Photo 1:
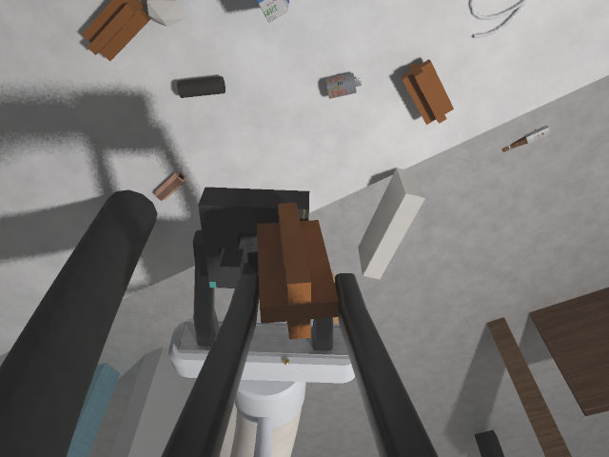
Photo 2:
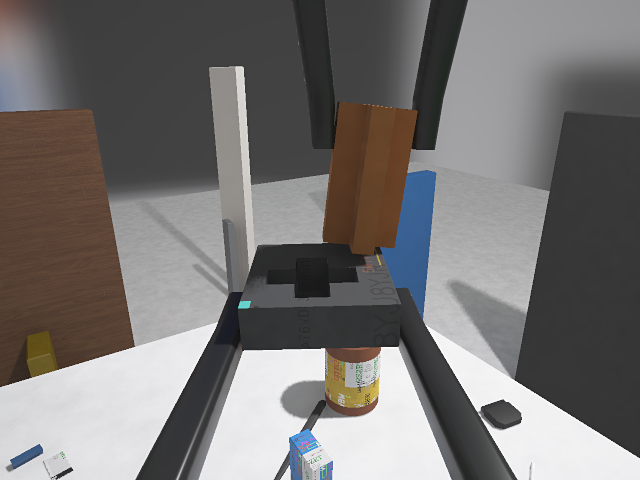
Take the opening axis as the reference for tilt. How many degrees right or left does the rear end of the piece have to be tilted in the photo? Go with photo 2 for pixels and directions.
7° left.

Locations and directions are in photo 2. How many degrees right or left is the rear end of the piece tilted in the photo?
7° right.

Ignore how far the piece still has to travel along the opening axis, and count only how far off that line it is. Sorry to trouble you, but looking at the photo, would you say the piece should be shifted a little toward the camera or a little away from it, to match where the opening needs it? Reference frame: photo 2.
toward

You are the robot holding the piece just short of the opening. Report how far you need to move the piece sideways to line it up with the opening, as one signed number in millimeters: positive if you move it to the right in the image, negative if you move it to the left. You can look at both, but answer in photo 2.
-19.2 mm

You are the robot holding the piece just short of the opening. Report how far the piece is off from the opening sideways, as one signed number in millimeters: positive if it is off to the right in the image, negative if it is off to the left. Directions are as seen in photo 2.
+19.2 mm

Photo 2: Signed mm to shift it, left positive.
19.2 mm

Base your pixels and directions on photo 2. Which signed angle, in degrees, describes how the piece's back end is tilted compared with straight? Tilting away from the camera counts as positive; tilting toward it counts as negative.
+3°
